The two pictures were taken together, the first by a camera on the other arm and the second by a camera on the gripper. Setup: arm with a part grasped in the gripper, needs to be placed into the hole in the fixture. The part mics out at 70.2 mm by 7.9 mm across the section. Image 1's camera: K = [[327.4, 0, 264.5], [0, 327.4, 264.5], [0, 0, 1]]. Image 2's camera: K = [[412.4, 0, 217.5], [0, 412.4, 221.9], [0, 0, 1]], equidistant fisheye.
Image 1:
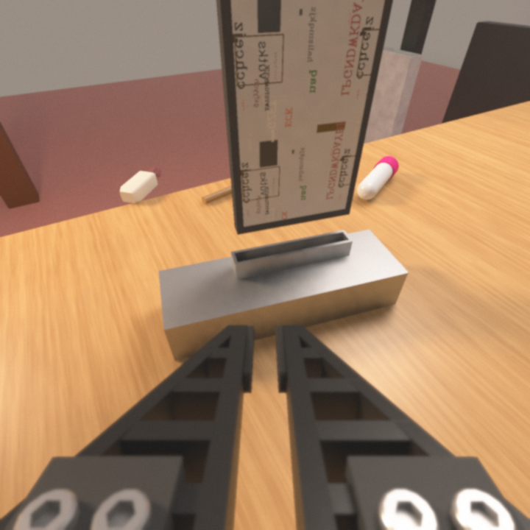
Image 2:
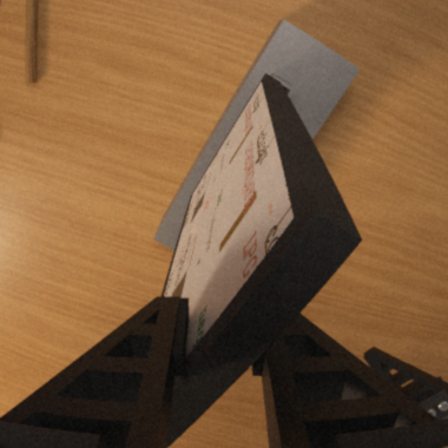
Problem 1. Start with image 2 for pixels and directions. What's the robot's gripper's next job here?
Shift the part 6 mm right and 6 mm away from the camera. Then slide it straight in.

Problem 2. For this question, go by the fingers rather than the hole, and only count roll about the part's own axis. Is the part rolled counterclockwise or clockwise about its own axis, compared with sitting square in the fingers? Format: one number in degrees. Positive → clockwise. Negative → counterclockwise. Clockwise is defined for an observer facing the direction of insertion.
30
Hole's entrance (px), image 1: [293, 246]
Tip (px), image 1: [293, 220]
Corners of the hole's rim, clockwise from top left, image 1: [234, 253], [342, 231], [349, 239], [237, 262]
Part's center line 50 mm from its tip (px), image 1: [298, 136]
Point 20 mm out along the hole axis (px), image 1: [294, 218]
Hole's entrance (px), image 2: [245, 145]
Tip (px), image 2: [233, 141]
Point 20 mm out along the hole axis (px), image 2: [244, 158]
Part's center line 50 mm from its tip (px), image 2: [229, 181]
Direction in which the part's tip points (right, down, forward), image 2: [0.06, -0.46, 0.88]
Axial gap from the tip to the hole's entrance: 13 mm
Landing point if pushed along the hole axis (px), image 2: [234, 133]
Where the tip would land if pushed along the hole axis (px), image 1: [292, 238]

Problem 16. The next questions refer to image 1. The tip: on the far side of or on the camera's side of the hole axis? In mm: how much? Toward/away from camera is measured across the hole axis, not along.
Far side, 8 mm

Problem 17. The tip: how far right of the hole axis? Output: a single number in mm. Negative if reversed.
-1
